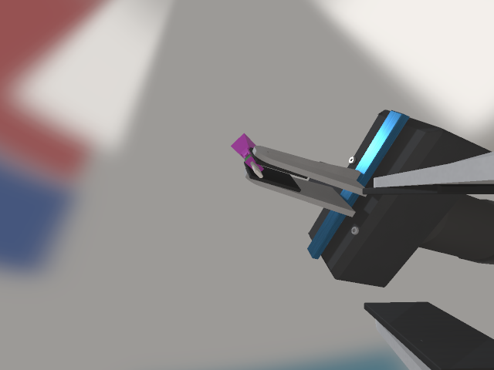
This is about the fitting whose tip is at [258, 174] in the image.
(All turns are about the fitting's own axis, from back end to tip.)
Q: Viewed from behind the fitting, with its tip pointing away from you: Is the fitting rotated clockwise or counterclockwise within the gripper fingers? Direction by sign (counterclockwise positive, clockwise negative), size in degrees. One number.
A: +25.9
